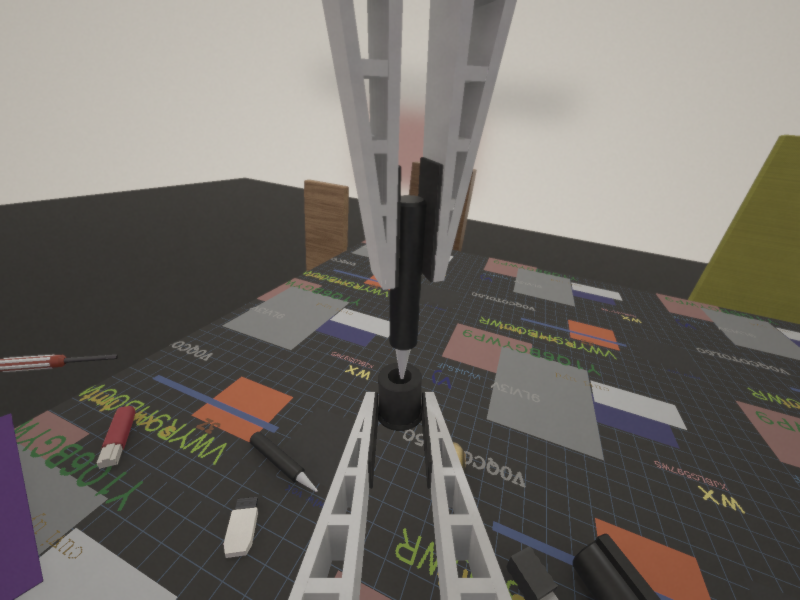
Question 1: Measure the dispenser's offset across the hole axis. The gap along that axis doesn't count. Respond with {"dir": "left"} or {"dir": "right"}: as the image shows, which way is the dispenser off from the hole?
{"dir": "right"}

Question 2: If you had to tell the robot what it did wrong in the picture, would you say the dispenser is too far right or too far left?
I'd say it's too far right.

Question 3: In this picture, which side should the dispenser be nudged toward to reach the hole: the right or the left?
It should be nudged toward the left.

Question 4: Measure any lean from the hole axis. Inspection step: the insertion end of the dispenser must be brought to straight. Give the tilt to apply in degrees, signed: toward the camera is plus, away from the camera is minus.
3°

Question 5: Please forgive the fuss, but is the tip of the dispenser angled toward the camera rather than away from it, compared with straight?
No

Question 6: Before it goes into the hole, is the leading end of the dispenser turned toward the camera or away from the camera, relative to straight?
away

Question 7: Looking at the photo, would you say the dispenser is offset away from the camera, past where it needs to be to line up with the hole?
No

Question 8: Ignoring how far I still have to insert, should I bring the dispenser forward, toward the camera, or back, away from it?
I should bring it back.
